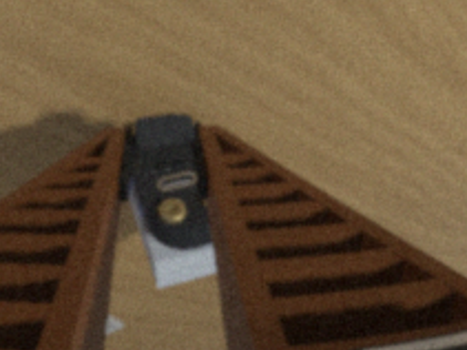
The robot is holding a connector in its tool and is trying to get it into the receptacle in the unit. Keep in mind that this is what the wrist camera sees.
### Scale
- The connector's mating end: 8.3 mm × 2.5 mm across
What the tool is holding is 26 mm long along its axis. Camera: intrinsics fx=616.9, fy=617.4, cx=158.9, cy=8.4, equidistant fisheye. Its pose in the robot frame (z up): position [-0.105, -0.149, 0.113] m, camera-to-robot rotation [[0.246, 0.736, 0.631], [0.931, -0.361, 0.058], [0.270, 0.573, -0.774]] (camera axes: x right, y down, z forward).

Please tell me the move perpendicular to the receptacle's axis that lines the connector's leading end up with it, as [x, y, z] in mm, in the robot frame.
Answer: [1.0, 4.6, 0.3]
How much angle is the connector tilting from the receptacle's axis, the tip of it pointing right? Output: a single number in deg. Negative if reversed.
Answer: -5
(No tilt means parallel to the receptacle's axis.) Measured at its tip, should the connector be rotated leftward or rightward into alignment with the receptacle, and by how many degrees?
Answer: Rightward, 5°
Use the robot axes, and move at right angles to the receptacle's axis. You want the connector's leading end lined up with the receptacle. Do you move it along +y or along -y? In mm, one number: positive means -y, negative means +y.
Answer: -5
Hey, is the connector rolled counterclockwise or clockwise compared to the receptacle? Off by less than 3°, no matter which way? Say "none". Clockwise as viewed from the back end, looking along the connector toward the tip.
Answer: Clockwise
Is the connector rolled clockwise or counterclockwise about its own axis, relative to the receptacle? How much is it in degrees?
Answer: 9° clockwise
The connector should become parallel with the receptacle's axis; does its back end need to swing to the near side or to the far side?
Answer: Far side
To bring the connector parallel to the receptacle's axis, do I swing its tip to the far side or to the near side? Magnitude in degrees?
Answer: 22° to the near side
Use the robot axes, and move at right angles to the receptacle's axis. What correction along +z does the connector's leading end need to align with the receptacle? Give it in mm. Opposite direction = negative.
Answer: 0
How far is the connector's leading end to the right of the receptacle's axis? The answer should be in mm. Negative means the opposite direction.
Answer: -5
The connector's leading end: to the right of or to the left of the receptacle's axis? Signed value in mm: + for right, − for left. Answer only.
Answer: -5
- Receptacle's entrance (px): [177, 181]
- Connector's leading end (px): [157, 166]
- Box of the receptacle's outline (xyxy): [160, 174, 193, 188]
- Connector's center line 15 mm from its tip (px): [161, 146]
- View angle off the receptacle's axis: 37°
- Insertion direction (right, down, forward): [0.04, 0.80, 0.60]
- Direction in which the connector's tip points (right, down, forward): [-0.07, 0.51, 0.86]
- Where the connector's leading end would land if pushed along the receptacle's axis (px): [158, 185]
